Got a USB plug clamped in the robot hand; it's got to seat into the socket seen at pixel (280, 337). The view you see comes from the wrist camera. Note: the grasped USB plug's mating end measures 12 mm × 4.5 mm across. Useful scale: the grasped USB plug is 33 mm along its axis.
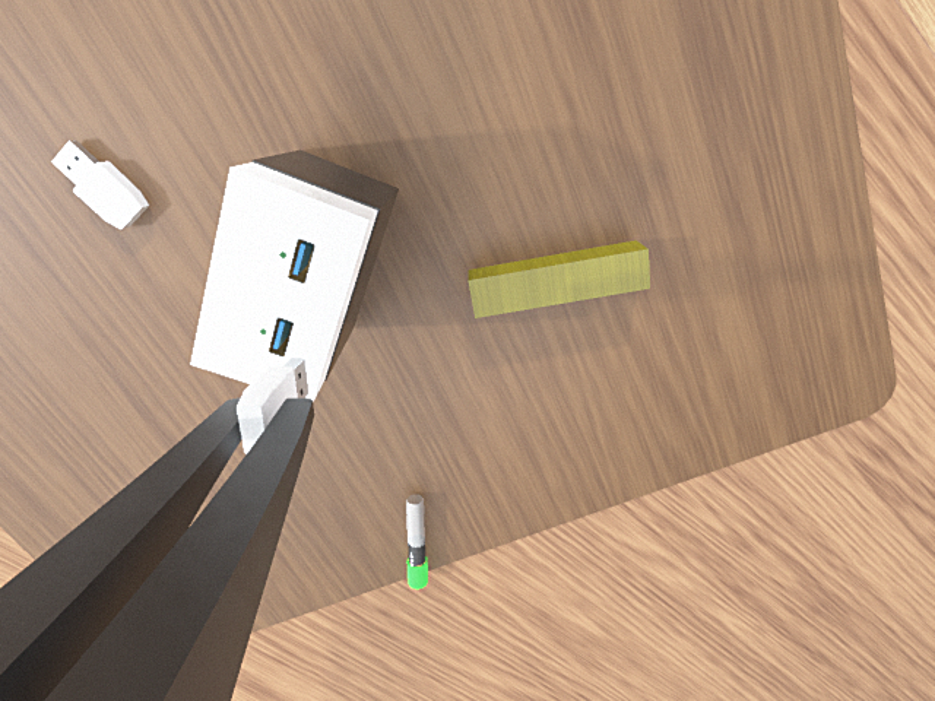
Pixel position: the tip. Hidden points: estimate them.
(300, 375)

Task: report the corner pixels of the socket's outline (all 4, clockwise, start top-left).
(277, 316), (294, 322), (284, 357), (268, 352)

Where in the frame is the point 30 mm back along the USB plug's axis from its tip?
(258, 424)

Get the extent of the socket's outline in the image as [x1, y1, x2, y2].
[268, 316, 294, 357]

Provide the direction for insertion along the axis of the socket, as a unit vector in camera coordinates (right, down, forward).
[0.00, -0.40, 0.92]

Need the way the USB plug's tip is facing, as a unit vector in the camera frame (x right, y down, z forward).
[0.07, -0.37, 0.93]

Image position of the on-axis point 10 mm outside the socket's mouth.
(270, 350)

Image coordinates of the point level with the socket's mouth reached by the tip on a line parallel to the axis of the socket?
(306, 365)

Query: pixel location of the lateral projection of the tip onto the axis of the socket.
(273, 347)

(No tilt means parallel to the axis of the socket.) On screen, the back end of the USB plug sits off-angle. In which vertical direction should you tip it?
Down

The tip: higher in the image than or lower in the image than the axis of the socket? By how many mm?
lower, 9.6 mm

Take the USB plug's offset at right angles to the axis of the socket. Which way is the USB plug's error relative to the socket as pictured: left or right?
Right

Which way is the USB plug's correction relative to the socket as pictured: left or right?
Left

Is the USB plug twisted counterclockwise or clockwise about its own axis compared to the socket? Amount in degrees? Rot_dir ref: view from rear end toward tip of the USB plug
counterclockwise, 21 deg

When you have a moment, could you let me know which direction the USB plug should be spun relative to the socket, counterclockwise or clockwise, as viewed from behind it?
Clockwise
